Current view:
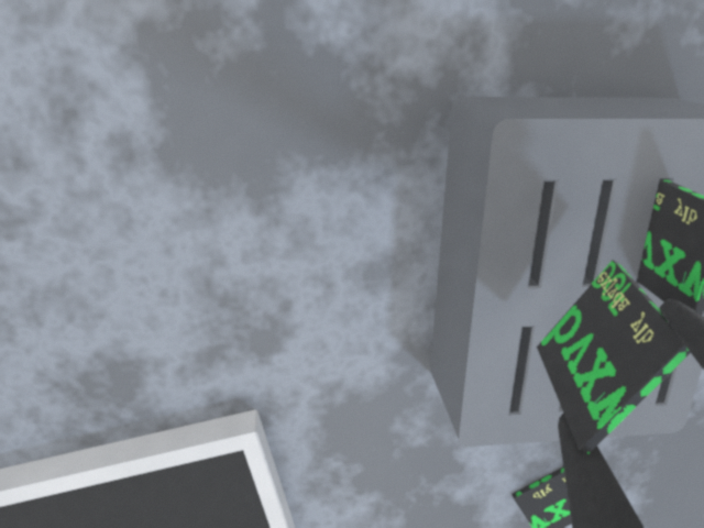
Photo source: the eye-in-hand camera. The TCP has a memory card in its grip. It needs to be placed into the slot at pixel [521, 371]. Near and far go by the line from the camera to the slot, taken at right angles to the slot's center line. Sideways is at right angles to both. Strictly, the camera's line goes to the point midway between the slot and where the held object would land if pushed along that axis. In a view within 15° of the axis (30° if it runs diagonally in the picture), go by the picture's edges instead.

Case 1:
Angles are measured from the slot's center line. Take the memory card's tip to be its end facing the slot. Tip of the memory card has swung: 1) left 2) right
2

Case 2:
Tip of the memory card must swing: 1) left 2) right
1

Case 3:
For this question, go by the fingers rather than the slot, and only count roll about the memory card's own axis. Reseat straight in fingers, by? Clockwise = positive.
-3°

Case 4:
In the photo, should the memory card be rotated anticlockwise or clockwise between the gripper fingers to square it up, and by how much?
It should be rotated 3° anticlockwise between the fingers.

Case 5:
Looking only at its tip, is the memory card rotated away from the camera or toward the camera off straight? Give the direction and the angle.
Away from the camera, 7°

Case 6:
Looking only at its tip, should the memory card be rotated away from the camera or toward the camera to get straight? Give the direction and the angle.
Toward the camera, 7°

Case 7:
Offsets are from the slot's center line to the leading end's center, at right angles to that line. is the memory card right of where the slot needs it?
yes

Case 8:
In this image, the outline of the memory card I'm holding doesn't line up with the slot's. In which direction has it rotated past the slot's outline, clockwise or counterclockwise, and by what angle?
Clockwise, 30°.

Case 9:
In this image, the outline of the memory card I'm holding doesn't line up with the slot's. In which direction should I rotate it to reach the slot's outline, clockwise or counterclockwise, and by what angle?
Counterclockwise, 30°.

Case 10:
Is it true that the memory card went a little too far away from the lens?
No

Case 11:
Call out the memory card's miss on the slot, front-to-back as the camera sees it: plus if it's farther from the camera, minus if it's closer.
-15.9 mm

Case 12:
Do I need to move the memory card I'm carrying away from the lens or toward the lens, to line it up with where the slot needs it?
I need to move it away from the lens.
